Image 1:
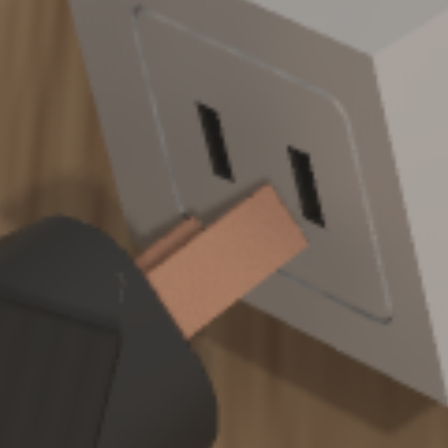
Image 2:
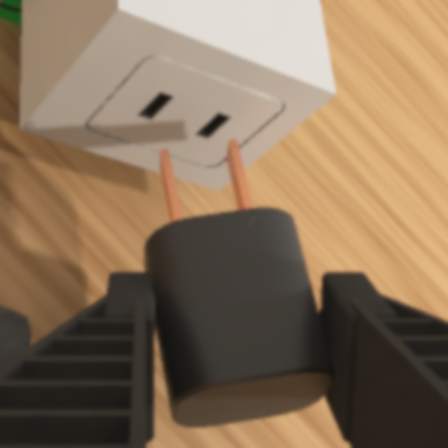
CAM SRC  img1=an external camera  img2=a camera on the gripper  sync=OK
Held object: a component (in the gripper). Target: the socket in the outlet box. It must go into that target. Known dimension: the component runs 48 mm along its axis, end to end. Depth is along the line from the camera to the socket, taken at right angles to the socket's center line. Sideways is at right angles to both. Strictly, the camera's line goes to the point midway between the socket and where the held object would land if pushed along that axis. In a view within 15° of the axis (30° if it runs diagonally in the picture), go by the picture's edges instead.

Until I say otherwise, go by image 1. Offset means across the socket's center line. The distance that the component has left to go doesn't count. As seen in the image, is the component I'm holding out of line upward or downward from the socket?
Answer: downward

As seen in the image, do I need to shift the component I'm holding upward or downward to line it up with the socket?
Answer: upward

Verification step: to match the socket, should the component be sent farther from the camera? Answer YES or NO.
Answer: YES

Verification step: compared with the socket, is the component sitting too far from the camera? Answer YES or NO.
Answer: NO

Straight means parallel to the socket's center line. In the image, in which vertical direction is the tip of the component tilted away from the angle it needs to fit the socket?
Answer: Up

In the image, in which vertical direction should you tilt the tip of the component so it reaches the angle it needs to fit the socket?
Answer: Down

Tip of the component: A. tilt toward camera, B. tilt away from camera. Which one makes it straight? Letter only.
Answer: A

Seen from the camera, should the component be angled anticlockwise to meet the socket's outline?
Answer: No

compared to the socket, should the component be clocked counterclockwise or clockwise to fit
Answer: clockwise

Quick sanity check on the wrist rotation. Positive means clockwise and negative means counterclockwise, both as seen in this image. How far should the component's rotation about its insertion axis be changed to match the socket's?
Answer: 32°
